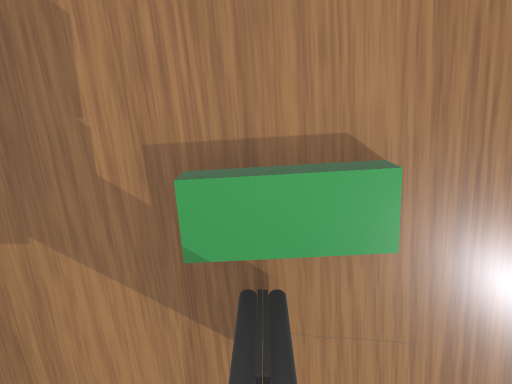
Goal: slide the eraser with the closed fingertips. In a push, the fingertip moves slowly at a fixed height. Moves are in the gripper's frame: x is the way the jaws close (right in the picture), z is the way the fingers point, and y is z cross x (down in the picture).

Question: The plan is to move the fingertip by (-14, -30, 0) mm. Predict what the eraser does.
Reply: It slides, and turns clockwise by about 35° (seen from above).

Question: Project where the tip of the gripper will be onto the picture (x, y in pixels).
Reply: (210, 226)

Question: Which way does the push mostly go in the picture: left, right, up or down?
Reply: up

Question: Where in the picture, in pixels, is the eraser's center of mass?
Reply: (286, 210)
